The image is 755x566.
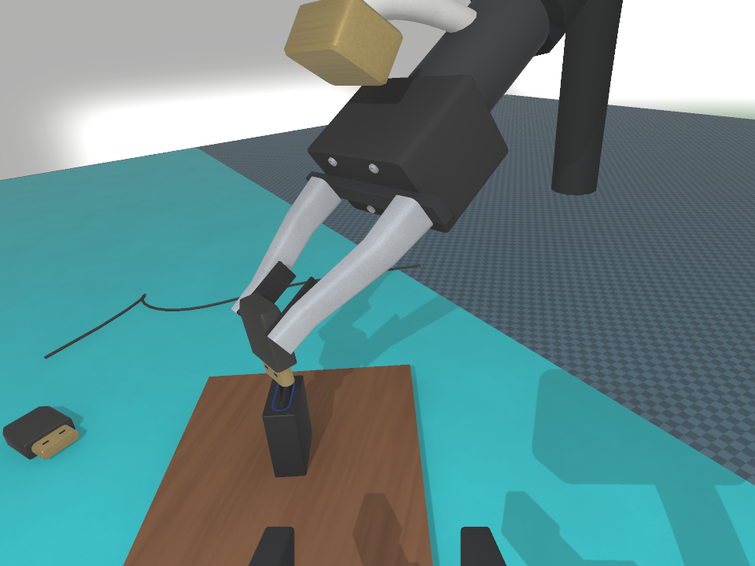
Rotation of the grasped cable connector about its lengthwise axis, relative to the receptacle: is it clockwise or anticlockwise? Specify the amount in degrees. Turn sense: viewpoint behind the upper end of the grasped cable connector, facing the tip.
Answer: 37° anticlockwise

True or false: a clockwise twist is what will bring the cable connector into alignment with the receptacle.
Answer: True

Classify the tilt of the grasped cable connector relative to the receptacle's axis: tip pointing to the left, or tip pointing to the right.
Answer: right

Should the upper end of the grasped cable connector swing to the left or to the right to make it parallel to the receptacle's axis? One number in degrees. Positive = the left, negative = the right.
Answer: -5

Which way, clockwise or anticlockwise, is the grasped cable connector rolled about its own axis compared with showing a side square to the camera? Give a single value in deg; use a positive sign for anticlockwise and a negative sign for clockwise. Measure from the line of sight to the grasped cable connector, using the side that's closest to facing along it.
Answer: 19
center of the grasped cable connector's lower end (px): [279, 376]
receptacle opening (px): [283, 394]
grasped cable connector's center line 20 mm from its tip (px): [269, 342]
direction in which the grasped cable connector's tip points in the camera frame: [0.16, 0.88, 0.44]
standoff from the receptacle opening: 11.6 mm
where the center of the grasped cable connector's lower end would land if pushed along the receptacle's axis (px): [283, 394]
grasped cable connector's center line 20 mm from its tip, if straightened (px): [273, 341]
